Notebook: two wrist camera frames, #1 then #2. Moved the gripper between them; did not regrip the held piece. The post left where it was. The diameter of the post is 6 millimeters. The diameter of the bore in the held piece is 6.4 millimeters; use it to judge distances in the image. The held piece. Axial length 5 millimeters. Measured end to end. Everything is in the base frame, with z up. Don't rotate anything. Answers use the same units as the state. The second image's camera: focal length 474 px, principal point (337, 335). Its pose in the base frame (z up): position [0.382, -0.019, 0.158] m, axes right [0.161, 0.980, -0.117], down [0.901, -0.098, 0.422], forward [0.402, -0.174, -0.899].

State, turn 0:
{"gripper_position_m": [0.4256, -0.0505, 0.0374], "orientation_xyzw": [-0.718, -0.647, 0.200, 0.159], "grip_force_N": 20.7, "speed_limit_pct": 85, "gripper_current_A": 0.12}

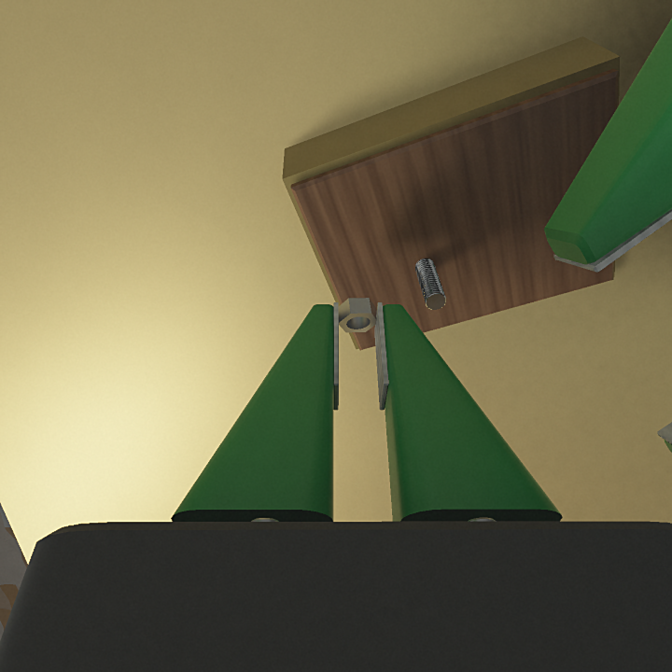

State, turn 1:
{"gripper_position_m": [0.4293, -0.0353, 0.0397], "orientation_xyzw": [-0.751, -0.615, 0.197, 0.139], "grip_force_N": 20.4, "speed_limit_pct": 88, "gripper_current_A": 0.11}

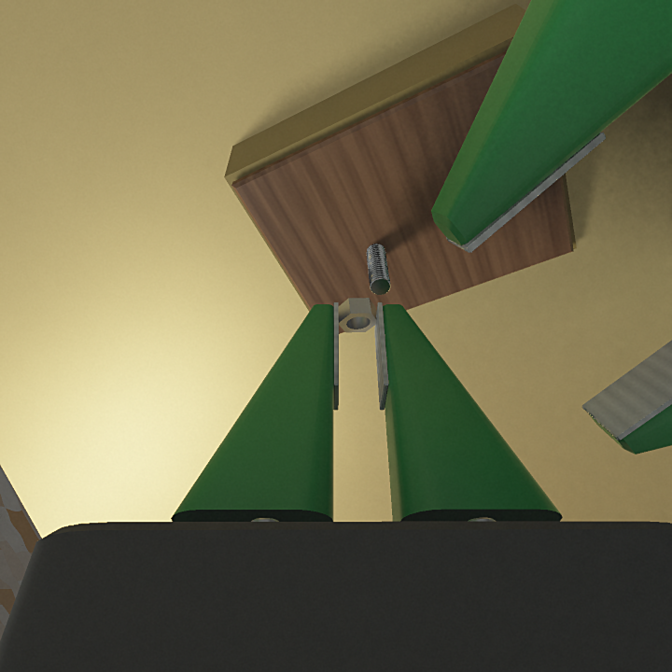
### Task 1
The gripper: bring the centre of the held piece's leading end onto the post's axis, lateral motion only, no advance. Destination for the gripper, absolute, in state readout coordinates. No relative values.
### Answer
[0.4282, -0.0281, 0.0395]
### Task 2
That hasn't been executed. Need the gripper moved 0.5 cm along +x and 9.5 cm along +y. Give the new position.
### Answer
[0.4343, 0.0597, 0.0397]
